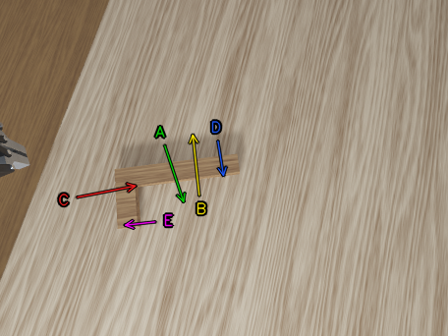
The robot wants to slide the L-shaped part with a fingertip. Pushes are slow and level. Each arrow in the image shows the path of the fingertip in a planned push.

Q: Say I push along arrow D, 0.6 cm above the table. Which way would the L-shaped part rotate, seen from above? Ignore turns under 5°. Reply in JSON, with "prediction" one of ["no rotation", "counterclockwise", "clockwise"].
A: {"prediction": "clockwise"}
